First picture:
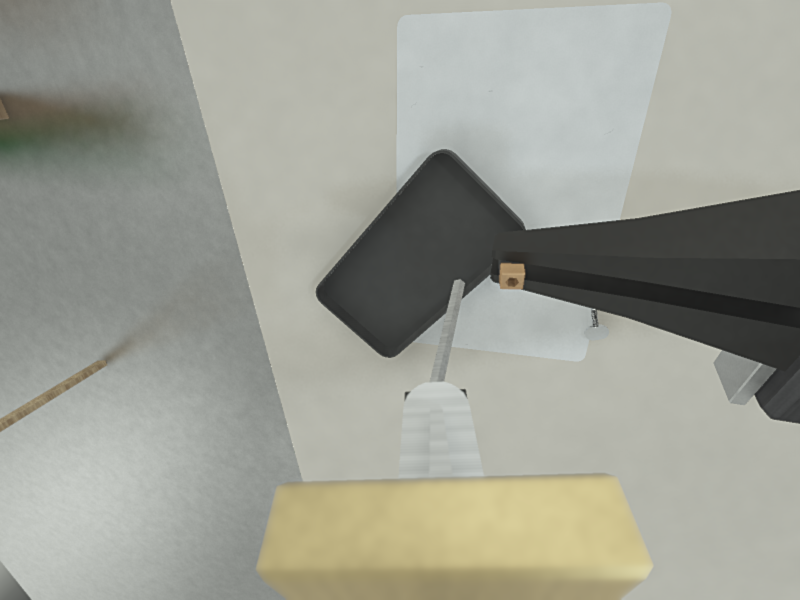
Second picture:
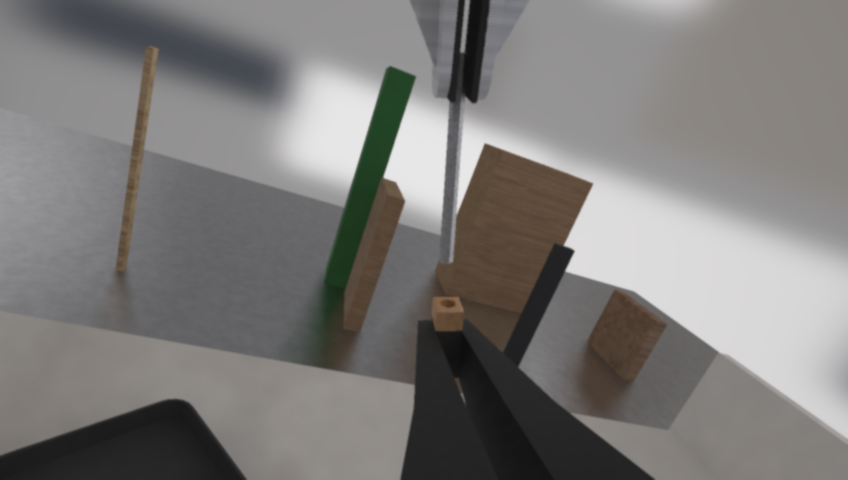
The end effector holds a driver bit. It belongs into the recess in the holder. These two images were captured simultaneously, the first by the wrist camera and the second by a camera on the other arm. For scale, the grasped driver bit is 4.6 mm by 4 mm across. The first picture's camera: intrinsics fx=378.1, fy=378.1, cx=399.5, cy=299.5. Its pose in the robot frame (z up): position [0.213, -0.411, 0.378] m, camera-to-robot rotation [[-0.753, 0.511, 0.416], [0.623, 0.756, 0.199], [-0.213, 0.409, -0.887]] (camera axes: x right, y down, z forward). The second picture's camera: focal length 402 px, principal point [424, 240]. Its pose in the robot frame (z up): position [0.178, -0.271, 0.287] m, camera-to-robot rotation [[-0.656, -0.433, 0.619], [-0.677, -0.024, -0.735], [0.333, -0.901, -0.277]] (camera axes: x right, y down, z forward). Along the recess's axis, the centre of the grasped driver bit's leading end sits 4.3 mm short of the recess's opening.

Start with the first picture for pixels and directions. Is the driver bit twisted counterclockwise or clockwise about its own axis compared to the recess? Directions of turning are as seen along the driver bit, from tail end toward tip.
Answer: Counterclockwise
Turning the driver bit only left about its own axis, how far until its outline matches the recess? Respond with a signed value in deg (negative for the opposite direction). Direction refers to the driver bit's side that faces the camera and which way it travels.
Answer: -18
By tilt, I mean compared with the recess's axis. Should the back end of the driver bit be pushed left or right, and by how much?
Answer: Right, 5°
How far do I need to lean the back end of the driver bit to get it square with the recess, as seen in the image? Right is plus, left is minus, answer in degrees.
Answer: 5°
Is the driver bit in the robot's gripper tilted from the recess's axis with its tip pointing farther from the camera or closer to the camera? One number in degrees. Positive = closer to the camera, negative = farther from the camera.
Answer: -1
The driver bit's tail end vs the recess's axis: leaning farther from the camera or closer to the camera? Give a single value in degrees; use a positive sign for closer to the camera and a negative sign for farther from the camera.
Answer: 1
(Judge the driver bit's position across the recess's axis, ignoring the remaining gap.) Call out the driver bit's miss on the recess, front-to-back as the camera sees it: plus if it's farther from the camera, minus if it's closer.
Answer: -3.4 mm
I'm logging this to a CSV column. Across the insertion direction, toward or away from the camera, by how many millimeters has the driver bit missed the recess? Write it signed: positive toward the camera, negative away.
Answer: 3.4
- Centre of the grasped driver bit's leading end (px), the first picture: [459, 283]
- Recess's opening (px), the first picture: [512, 282]
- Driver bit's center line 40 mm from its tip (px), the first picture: [440, 365]
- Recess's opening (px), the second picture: [448, 303]
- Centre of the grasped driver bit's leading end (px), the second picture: [445, 261]
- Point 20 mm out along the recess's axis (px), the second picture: [453, 238]
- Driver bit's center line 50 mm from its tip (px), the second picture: [457, 102]
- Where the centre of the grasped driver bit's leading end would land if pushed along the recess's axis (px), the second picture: [445, 273]
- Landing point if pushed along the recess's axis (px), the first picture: [459, 276]
